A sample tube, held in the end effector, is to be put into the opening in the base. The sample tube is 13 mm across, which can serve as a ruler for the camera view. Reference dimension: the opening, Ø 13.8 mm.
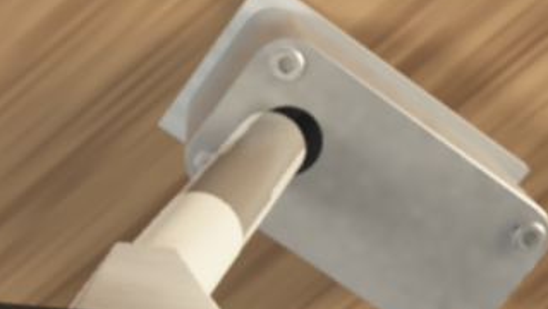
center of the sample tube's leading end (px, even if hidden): (272, 143)
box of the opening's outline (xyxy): [249, 105, 323, 176]
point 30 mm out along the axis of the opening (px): (301, 192)
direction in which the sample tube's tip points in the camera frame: [0.31, -0.37, 0.87]
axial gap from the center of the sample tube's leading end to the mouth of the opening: 2.2 mm
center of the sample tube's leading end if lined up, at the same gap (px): (287, 144)
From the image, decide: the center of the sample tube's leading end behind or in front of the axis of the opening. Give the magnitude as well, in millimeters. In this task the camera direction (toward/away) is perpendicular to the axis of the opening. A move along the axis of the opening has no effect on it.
1.1 mm in front
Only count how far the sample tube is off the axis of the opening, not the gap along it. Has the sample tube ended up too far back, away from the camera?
No
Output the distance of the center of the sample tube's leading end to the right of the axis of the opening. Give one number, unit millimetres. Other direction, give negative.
-2.6
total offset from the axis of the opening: 2.8 mm
